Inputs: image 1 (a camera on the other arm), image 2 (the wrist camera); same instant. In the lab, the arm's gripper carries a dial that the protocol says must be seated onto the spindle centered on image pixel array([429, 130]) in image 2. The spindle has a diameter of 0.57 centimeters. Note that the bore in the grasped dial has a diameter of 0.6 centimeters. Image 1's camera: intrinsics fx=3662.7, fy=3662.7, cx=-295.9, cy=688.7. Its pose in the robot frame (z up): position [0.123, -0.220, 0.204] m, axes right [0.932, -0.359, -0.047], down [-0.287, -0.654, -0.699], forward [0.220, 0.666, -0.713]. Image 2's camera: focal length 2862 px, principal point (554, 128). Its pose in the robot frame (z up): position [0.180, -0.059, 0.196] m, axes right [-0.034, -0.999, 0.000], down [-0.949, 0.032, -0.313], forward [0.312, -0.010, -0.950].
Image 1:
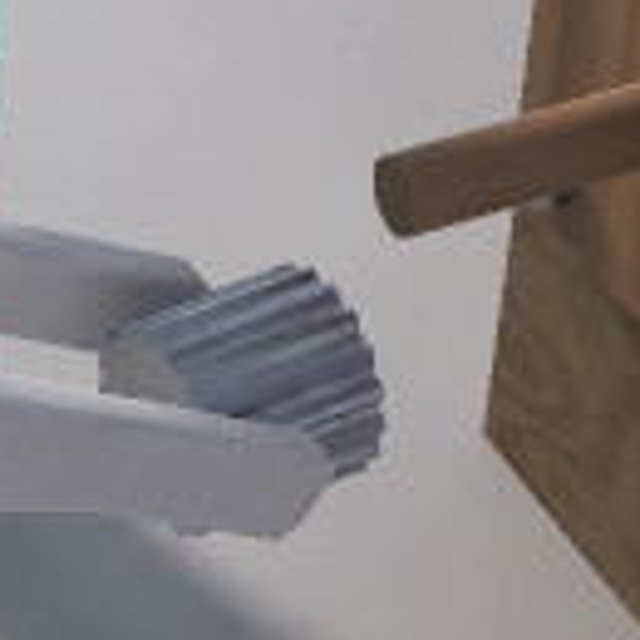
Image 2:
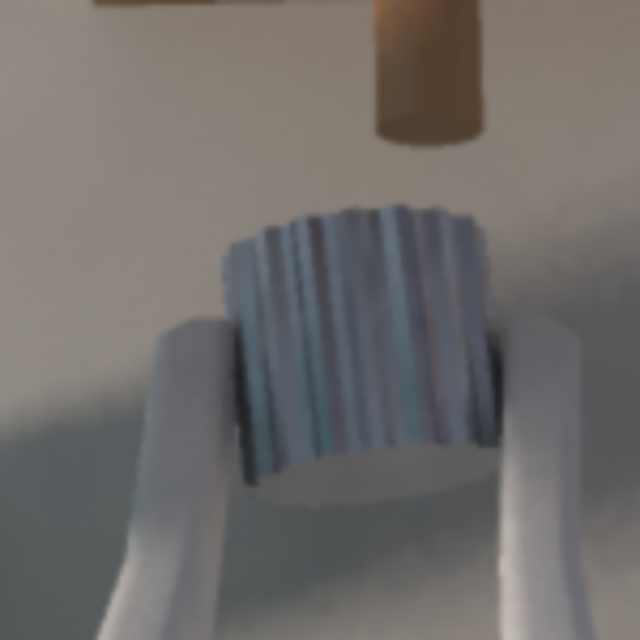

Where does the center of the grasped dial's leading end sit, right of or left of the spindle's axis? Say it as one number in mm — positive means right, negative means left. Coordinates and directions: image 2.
-4.4

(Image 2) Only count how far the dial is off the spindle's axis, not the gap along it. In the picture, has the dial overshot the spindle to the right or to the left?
It has overshot to the left.

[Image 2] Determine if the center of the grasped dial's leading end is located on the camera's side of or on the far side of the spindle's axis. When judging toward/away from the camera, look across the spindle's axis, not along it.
Far side

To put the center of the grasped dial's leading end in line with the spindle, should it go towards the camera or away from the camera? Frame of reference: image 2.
Towards
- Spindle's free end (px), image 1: (394, 197)
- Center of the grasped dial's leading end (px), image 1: (322, 367)
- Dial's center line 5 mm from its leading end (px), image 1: (262, 390)
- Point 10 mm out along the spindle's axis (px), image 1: (257, 236)
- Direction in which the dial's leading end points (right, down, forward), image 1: [0.89, -0.35, 0.29]
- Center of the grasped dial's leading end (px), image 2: (353, 246)
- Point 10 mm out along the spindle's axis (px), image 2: (433, 313)
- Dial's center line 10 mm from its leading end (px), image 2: (372, 411)
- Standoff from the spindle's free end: 0.9 mm
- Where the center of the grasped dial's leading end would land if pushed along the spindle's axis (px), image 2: (352, 231)
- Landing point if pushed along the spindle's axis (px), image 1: (334, 363)

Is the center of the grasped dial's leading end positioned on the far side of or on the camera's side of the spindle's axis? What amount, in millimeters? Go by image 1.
Far side, 16.7 mm

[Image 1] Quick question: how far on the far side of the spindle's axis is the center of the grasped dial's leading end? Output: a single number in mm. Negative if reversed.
16.7
